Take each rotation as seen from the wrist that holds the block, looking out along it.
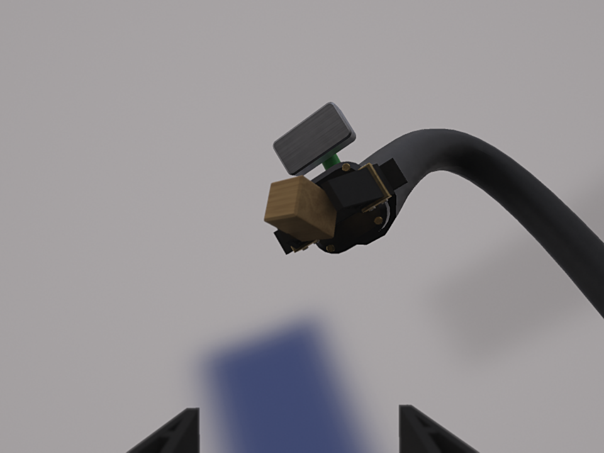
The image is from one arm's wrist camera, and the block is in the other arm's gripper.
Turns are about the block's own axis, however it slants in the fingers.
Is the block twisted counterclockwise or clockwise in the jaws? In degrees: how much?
30 deg counterclockwise
